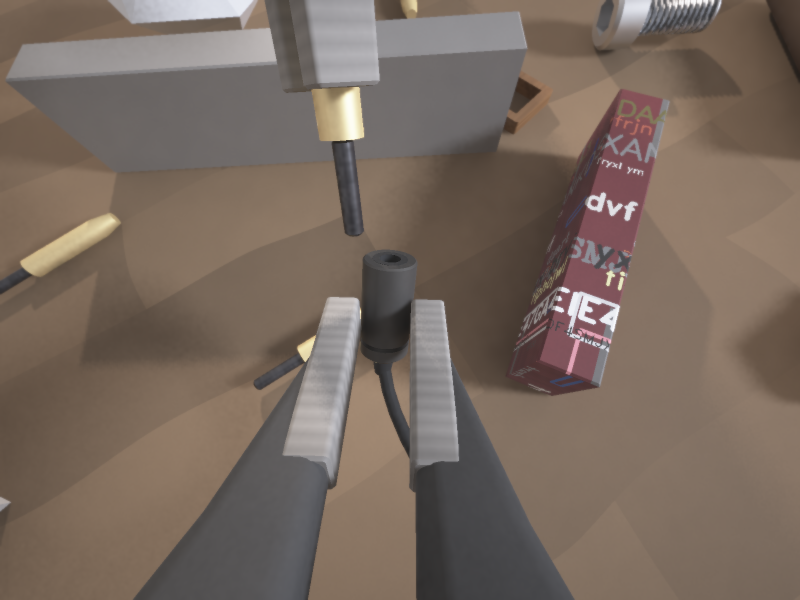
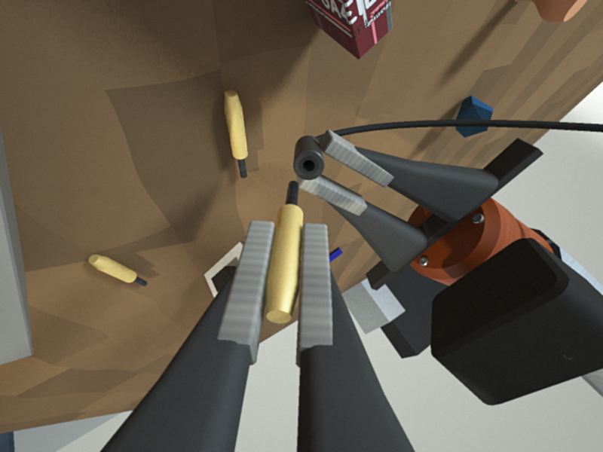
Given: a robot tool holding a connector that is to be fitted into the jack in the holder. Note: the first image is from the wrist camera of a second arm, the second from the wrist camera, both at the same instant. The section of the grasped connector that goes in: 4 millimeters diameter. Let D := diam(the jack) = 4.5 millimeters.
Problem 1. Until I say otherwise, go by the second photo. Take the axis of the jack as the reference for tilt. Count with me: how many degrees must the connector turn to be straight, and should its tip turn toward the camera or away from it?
8.1 degrees, away from the camera.
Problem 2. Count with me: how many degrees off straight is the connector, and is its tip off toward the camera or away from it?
8.1 degrees, toward the camera.
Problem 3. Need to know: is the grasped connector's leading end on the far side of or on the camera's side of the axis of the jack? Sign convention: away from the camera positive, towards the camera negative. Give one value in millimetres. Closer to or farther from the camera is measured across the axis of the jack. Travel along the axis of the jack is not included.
5.7
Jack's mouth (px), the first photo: (390, 258)
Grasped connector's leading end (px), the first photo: (354, 234)
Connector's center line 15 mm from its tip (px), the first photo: (344, 156)
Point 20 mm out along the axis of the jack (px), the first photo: (397, 154)
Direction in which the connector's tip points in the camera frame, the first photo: [0.06, 0.85, 0.52]
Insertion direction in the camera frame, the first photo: [-0.08, 0.88, 0.47]
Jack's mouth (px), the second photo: (308, 165)
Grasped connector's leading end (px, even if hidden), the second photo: (293, 184)
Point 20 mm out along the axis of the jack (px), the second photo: (309, 187)
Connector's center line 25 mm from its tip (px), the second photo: (288, 229)
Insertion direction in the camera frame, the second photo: [0.01, -0.53, 0.85]
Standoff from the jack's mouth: 4.1 mm
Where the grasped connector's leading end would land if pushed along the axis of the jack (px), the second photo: (293, 180)
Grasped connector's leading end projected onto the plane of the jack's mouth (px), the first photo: (354, 252)
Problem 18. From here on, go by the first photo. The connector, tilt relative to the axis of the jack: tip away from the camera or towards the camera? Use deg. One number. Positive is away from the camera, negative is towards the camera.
2.4
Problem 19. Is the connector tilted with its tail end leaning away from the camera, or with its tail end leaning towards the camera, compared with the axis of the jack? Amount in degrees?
2.4° towards
